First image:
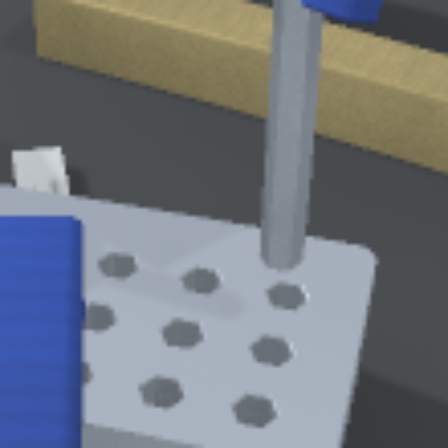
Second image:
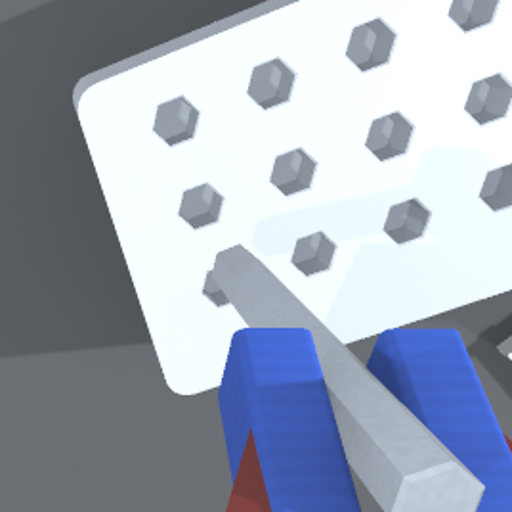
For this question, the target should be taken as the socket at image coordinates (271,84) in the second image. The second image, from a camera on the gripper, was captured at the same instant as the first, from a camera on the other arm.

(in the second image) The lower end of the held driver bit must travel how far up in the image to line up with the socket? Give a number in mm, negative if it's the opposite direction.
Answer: 24
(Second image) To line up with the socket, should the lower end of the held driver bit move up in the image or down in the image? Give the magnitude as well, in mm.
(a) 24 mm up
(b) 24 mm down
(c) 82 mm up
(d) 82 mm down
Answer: a
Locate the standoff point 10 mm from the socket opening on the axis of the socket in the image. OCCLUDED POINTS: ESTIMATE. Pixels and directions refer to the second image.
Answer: [287, 88]
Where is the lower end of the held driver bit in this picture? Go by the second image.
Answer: [233, 266]
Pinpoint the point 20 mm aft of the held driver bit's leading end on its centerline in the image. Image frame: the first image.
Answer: [288, 156]
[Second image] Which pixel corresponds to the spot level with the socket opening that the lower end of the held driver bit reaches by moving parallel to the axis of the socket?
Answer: [218, 247]
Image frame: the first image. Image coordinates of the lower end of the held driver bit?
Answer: [281, 259]
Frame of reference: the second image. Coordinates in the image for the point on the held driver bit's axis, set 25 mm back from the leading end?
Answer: [275, 315]
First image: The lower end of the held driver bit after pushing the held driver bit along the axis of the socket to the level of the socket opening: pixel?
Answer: [274, 319]
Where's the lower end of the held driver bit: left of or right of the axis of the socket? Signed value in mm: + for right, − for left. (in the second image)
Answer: -5
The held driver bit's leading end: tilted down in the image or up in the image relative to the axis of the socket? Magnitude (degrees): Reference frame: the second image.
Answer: 0°
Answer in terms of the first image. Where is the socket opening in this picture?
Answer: [162, 391]
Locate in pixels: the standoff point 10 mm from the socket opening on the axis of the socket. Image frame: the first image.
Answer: [163, 344]
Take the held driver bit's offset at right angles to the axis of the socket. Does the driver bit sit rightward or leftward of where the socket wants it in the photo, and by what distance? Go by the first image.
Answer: Rightward, 17 mm
